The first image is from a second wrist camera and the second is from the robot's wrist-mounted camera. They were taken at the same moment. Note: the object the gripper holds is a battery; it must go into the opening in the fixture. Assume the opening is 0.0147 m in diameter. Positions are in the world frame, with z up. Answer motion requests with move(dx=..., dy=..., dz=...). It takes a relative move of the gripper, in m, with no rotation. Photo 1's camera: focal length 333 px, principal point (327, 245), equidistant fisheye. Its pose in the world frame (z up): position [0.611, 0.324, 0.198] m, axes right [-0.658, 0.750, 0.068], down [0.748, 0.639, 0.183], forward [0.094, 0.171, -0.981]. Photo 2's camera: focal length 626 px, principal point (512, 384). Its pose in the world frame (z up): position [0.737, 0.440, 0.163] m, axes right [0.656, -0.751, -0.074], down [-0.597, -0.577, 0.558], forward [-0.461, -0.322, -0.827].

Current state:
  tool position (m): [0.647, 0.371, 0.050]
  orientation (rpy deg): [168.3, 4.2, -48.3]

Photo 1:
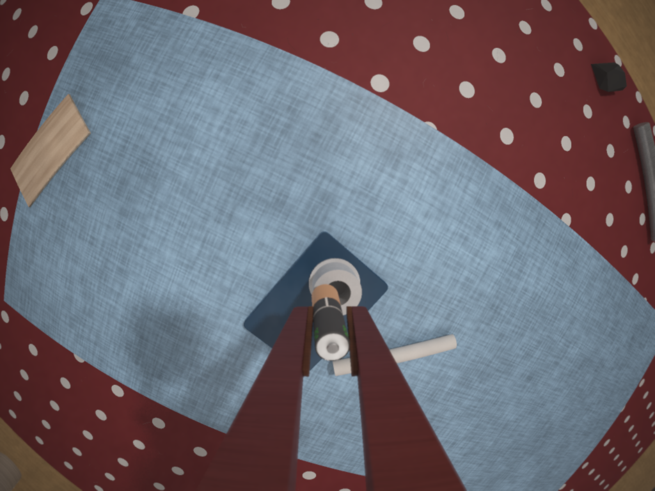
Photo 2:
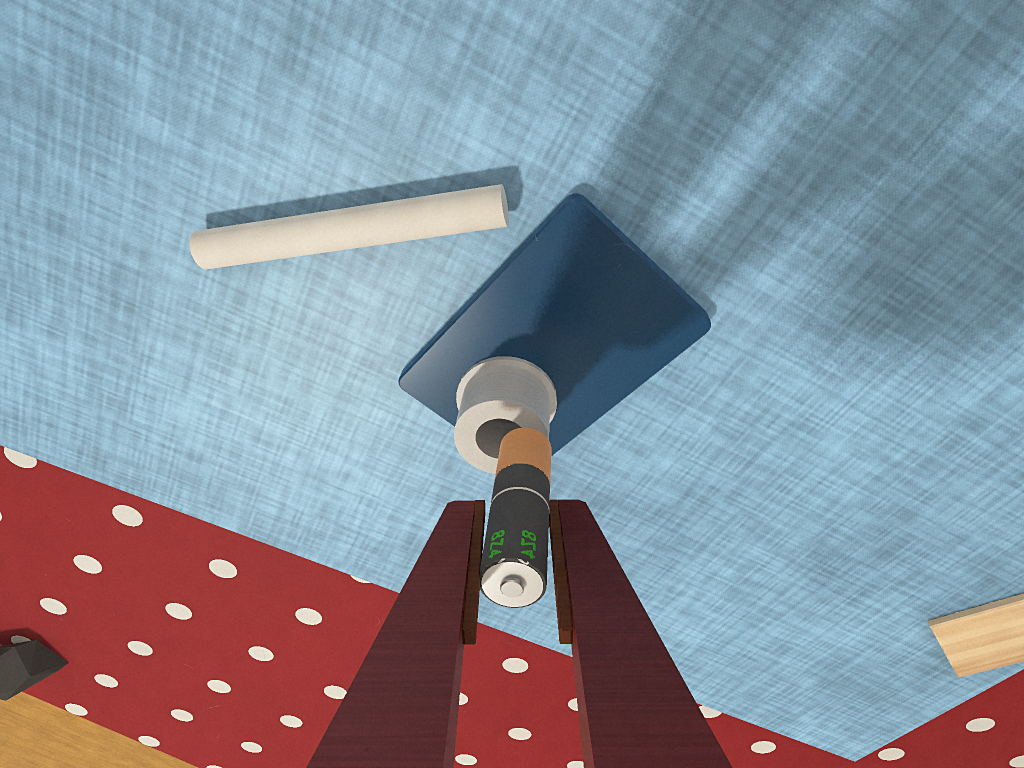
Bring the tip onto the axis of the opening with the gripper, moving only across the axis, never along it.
move(dx=-0.005, dy=0.005, dz=0.000)

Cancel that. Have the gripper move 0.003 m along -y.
move(dx=0.000, dy=-0.003, dz=0.000)
